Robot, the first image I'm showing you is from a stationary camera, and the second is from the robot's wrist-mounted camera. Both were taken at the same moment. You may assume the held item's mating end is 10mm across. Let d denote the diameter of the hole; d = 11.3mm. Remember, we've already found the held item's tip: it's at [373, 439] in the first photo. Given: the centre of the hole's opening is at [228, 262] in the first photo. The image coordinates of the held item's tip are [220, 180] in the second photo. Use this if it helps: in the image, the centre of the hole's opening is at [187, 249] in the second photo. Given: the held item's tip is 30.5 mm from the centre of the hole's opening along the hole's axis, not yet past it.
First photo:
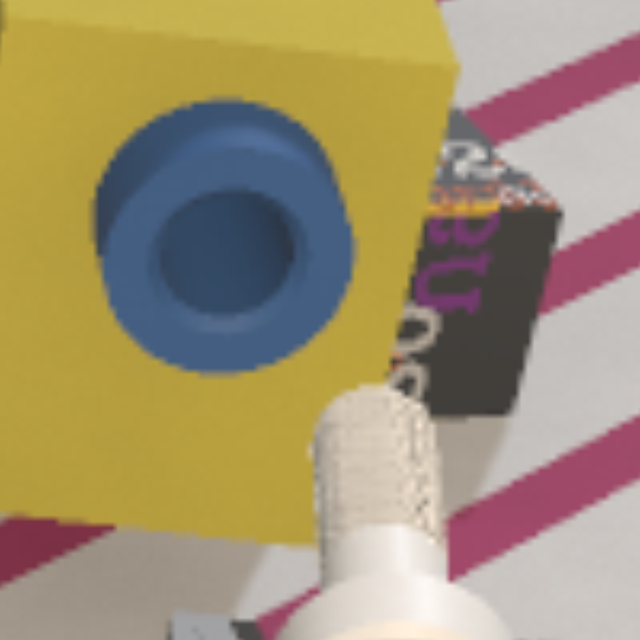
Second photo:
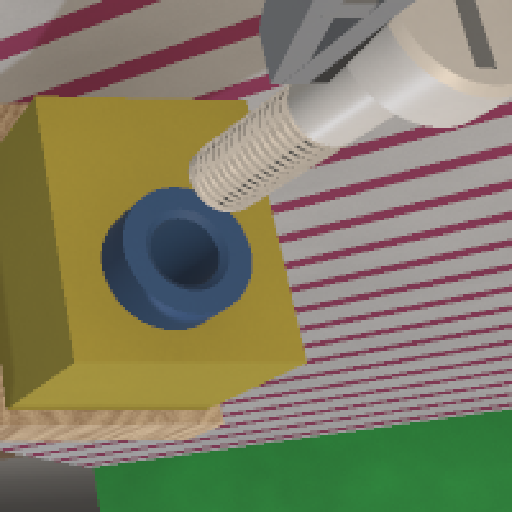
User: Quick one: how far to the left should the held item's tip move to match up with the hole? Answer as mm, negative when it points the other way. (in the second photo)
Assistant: -8.3
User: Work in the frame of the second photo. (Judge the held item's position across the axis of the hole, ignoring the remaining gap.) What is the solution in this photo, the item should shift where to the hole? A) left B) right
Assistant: B
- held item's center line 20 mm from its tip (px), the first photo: [382, 554]
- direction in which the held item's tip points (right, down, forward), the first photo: [0.13, -0.51, 0.85]
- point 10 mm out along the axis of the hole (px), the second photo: [214, 229]
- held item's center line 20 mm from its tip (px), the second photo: [303, 123]
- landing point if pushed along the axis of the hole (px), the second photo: [137, 248]
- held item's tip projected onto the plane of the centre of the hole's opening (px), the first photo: [325, 274]
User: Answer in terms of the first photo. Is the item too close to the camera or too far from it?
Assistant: Too far
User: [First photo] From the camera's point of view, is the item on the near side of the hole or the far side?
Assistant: The far side.
